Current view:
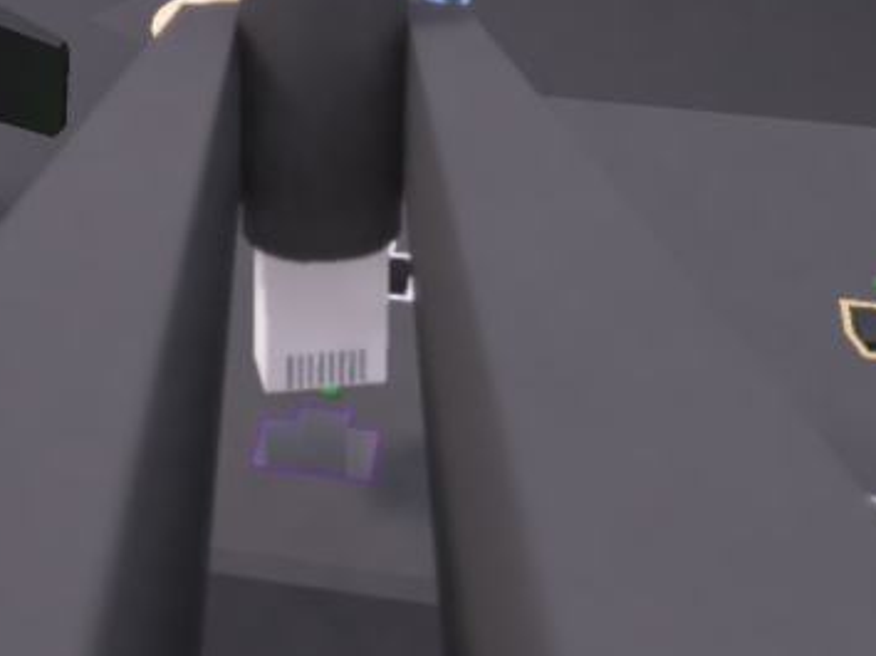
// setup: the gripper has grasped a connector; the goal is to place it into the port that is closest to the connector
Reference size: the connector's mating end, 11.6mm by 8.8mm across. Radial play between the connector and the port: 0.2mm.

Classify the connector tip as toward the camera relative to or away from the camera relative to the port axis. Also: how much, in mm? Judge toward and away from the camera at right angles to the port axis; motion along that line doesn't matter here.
toward, 2.1 mm
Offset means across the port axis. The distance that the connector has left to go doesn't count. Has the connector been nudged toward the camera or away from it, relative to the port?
Toward it
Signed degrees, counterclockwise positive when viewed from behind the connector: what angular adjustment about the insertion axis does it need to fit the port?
-21
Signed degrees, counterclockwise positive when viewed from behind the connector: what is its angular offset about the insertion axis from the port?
+21
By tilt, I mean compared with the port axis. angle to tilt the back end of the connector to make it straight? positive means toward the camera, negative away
+10°
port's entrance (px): (315, 447)
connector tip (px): (319, 370)
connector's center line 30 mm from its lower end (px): (322, 82)
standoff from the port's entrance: 12.4 mm
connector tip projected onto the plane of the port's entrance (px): (319, 463)
